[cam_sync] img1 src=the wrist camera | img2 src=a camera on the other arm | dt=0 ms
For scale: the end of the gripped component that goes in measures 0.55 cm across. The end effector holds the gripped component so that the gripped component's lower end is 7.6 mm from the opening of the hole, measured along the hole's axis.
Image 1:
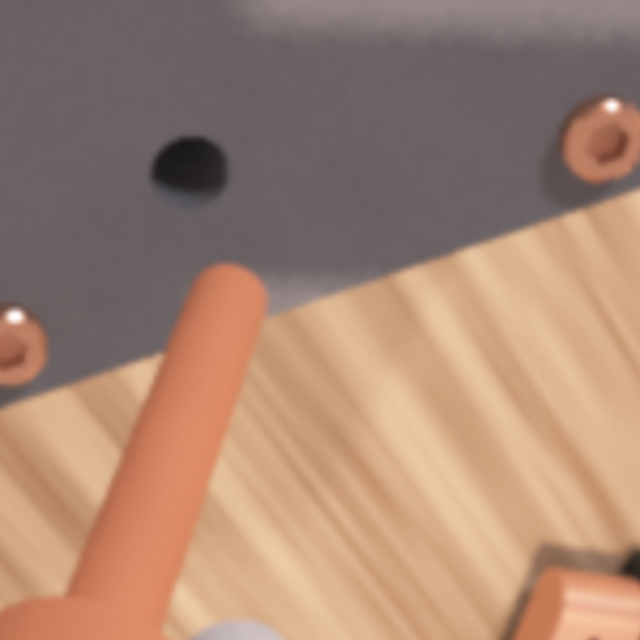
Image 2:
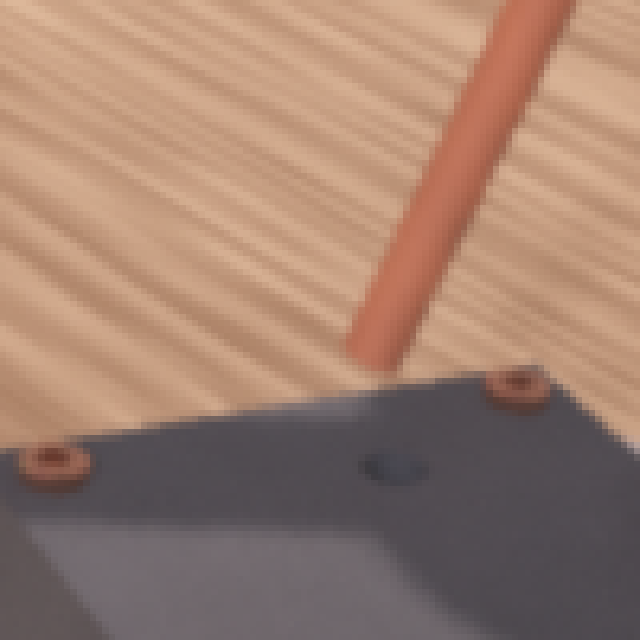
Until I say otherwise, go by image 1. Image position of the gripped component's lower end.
(228, 299)

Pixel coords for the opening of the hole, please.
(189, 172)

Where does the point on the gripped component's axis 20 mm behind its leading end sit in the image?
(171, 454)

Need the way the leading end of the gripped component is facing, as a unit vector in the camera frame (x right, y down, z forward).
[0.22, -0.46, 0.86]

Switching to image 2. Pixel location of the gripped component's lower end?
(370, 356)

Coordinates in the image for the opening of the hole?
(394, 468)

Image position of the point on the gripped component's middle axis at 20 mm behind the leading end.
(466, 156)

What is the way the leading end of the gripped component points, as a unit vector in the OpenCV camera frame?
[-0.39, 0.82, 0.42]

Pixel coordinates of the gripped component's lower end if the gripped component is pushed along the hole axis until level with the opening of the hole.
(361, 432)

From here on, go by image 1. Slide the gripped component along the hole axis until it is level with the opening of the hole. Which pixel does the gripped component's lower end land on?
(213, 252)

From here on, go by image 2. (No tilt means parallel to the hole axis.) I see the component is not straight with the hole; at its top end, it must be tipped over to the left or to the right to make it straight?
It must be tipped to the left.

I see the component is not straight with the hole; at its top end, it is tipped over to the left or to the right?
It is tipped to the right.

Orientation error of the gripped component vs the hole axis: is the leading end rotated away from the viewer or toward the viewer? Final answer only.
Toward

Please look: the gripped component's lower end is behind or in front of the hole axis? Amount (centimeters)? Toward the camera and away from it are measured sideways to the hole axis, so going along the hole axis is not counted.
0.58 cm behind

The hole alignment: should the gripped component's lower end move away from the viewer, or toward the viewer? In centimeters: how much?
0.58 cm toward

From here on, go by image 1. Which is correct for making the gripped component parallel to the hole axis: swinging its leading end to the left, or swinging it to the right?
Left

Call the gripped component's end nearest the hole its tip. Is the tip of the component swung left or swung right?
It's swung right.
